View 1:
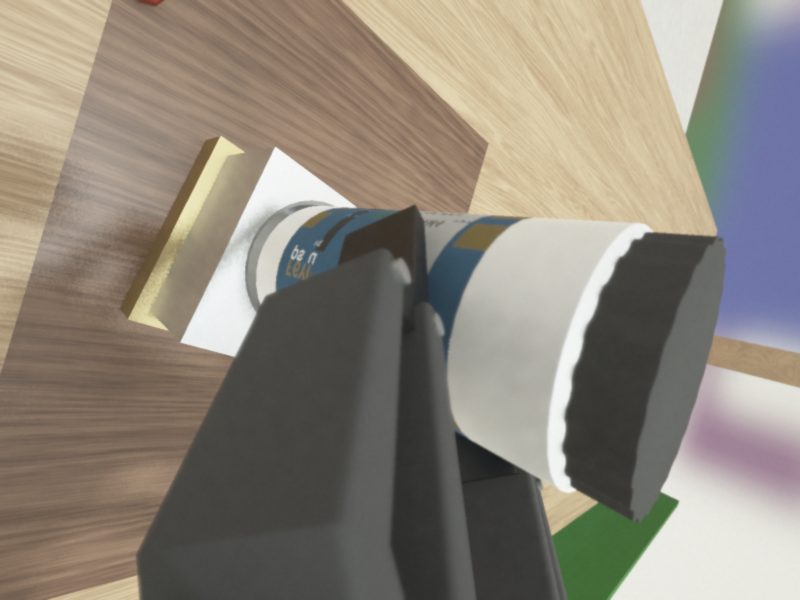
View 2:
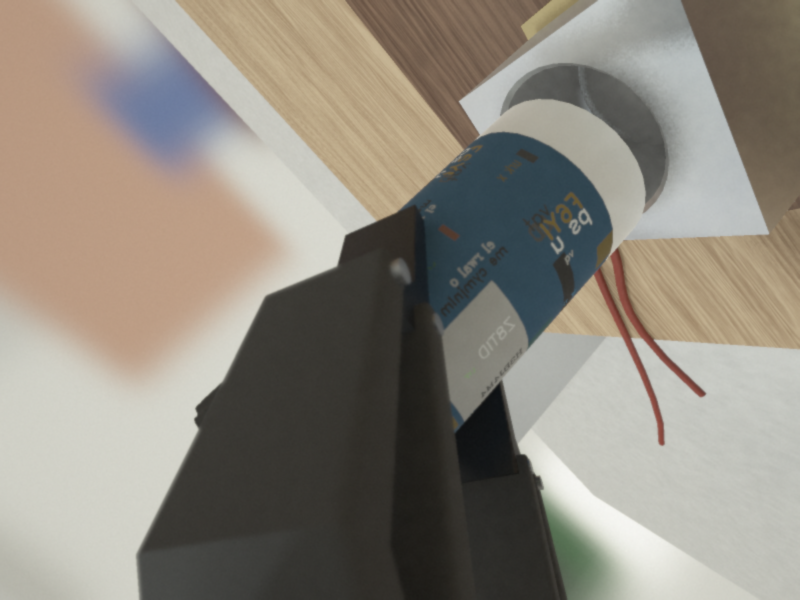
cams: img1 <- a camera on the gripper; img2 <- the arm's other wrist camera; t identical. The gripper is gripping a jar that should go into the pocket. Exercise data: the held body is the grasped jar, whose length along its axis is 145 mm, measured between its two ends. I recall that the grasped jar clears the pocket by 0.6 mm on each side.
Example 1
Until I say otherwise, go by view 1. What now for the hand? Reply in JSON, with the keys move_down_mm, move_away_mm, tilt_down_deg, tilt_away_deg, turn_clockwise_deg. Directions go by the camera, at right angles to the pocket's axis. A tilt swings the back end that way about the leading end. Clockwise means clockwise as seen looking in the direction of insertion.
{"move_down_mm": -0.8, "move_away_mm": 2.9, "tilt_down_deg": 0, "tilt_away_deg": 0, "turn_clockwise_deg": 0}
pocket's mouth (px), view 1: (314, 271)
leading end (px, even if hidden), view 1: (320, 275)
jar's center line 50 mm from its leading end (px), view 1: (389, 295)
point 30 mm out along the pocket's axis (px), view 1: (349, 281)
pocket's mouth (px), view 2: (571, 155)
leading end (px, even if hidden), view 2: (560, 177)
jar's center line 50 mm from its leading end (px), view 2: (475, 264)
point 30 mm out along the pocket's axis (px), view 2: (523, 204)
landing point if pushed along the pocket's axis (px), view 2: (577, 160)
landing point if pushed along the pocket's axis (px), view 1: (309, 271)
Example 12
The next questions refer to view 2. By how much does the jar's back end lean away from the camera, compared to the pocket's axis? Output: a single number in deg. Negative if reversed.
0
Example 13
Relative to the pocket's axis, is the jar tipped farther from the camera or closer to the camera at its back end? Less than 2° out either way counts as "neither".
neither
